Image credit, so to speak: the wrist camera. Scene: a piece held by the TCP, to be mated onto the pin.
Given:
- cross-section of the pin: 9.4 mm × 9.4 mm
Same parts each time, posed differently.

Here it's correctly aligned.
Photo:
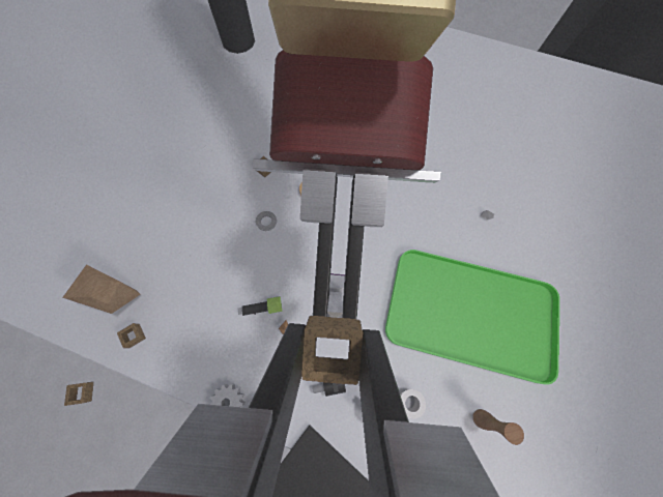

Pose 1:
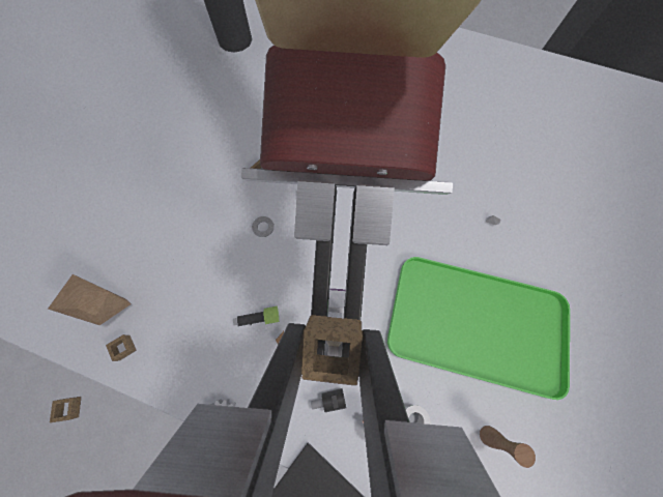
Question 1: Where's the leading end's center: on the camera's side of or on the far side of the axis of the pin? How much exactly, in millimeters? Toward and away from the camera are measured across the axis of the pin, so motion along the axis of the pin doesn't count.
9.0 mm to the camera's side
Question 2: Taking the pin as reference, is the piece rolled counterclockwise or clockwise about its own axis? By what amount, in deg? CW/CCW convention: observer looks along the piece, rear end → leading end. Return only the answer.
0°
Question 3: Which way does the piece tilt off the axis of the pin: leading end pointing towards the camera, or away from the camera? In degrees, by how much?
4° towards
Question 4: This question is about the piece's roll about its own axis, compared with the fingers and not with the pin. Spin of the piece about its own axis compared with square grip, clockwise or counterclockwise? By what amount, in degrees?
0°
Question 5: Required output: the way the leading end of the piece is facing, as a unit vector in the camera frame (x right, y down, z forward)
[0.09, -0.19, 0.98]

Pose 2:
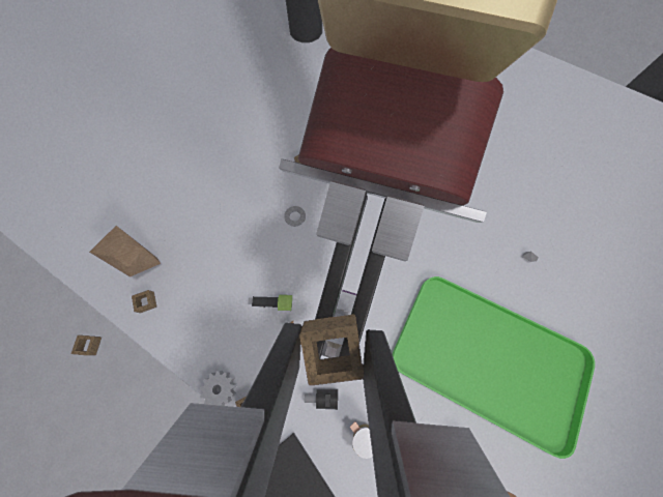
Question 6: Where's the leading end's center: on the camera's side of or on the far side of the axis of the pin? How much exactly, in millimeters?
10.5 mm to the camera's side
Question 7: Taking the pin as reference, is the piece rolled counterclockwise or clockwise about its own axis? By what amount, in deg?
23° counterclockwise
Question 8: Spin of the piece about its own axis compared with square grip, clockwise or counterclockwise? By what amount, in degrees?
12° counterclockwise
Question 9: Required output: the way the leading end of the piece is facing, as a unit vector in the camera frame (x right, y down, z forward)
[0.02, -0.14, 0.99]

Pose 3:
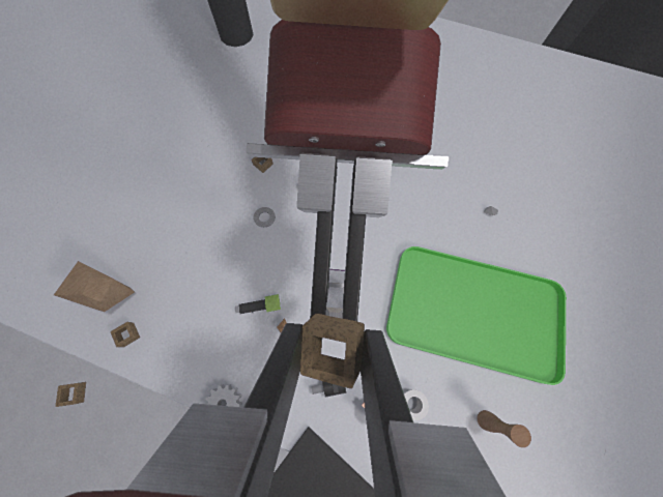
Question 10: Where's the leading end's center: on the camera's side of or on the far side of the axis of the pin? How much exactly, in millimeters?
6.5 mm to the far side
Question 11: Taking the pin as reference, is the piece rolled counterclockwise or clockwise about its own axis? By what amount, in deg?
0°
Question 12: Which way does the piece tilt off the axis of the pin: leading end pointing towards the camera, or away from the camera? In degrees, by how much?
2° towards
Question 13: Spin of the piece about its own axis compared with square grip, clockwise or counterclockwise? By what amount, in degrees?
0°
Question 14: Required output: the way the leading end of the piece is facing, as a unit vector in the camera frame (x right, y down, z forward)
[0.34, -0.13, 0.93]
